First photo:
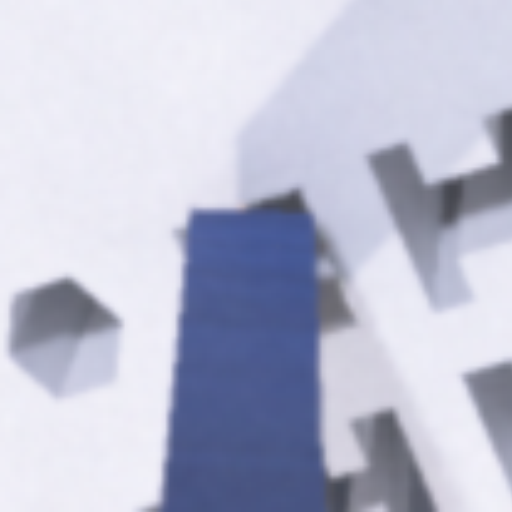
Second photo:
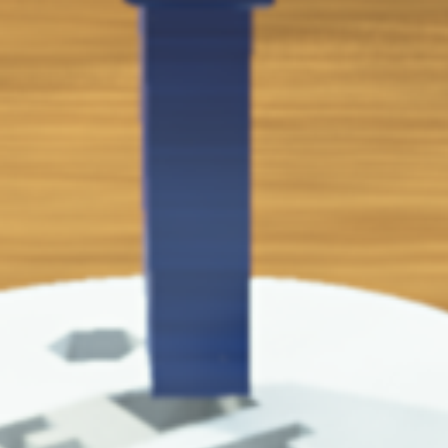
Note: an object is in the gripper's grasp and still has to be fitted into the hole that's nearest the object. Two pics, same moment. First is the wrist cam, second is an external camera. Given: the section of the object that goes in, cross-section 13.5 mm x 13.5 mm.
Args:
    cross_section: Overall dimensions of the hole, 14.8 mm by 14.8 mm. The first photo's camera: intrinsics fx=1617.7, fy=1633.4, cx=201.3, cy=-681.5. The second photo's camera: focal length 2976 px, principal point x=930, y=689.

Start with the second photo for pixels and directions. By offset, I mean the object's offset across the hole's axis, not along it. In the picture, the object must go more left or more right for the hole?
More left
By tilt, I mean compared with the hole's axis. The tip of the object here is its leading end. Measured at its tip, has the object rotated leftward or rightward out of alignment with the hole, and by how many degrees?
Leftward, 4°
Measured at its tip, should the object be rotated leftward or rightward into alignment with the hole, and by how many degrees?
Rightward, 4°
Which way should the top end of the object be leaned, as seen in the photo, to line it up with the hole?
Left
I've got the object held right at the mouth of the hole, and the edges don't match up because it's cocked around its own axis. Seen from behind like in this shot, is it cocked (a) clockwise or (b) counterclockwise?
a
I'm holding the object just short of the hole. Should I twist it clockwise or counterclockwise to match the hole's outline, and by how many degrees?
Counterclockwise, 26 degrees.
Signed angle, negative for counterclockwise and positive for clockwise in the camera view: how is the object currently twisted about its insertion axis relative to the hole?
26°
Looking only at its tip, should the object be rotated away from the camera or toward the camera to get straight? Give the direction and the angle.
Toward the camera, 8°
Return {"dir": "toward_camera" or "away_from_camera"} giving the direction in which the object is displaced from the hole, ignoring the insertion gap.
{"dir": "away_from_camera"}
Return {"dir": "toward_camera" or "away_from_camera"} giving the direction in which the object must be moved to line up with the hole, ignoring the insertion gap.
{"dir": "toward_camera"}
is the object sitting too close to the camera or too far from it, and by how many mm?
too far from the camera, 1.3 mm
